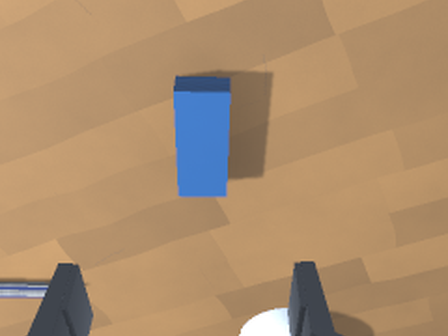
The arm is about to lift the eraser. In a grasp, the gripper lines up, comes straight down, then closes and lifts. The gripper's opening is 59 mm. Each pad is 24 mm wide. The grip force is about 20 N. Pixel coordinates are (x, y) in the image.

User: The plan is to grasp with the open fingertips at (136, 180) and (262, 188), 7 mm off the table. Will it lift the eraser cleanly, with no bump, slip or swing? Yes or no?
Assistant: Yes
